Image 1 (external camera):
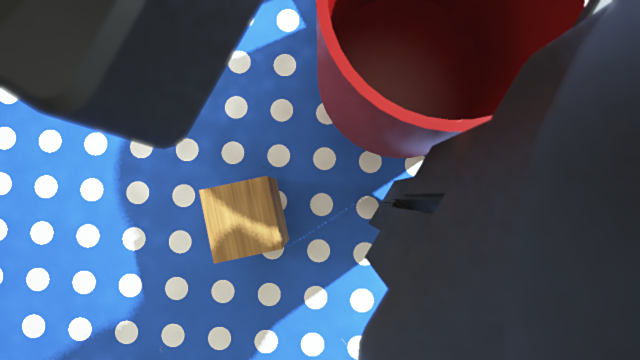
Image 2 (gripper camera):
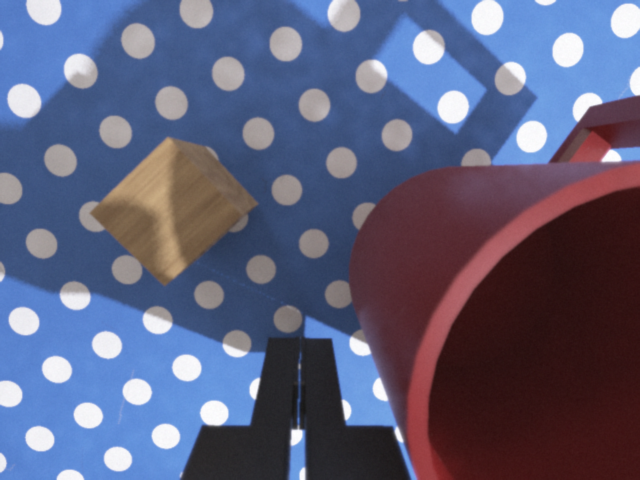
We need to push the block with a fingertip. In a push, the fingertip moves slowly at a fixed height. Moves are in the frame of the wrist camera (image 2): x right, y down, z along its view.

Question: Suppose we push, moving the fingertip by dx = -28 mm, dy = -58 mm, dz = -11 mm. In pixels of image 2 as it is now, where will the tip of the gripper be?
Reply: [219, 203]

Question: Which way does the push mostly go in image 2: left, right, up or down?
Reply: up

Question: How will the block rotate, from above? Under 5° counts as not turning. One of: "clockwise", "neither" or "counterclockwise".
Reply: counterclockwise

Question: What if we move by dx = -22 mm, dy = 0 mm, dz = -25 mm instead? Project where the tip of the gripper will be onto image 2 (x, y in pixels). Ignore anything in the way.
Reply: [227, 378]

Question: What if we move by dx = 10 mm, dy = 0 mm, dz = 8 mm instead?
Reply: [324, 349]

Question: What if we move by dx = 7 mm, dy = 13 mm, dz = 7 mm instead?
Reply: [318, 383]

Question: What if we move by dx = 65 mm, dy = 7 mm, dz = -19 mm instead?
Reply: [489, 391]
